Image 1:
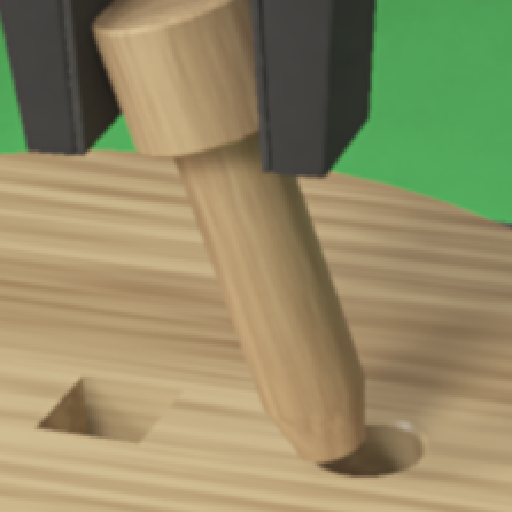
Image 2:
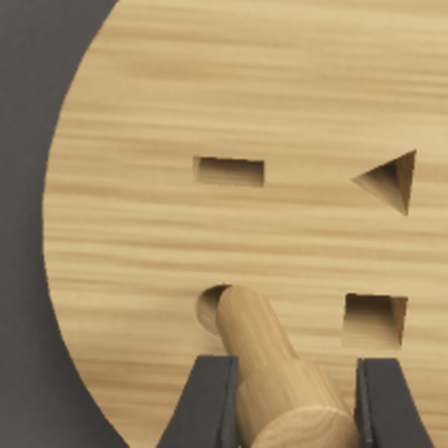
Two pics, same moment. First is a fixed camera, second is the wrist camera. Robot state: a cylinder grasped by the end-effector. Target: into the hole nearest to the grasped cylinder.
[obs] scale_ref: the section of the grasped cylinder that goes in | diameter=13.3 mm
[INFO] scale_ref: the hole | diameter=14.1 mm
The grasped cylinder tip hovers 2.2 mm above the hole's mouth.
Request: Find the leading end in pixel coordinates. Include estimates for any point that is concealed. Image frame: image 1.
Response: (332, 445)

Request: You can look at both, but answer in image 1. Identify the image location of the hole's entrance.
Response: (368, 446)

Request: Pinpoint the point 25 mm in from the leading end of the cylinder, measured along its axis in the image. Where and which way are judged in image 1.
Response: (271, 268)

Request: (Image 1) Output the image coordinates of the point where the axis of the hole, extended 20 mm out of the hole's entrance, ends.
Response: (361, 306)

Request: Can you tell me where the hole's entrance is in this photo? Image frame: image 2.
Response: (224, 312)

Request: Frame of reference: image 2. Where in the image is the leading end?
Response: (236, 301)

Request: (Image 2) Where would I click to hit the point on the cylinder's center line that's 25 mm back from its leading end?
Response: (260, 353)

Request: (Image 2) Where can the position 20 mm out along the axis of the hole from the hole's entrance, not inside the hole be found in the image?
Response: (217, 355)

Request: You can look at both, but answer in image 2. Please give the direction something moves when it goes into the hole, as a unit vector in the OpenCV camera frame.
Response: [0.01, -0.47, 0.88]

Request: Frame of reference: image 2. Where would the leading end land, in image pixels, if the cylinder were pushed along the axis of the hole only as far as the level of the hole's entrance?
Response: (237, 296)

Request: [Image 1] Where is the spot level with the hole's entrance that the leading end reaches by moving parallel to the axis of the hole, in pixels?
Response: (333, 460)

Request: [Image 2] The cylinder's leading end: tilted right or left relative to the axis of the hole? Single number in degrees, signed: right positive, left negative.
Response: -15

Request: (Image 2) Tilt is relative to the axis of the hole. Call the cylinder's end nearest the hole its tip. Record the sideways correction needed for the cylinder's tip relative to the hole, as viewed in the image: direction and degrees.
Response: Right, 15°

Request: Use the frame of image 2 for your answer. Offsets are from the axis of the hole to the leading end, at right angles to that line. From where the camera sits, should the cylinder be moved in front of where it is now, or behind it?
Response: behind

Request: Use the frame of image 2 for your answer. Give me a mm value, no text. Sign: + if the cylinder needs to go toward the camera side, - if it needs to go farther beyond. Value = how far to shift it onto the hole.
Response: -4.8

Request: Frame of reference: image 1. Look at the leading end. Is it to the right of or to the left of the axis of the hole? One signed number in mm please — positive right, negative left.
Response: -4.5

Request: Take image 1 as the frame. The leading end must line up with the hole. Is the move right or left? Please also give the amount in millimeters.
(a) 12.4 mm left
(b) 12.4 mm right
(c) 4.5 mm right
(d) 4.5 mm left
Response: c
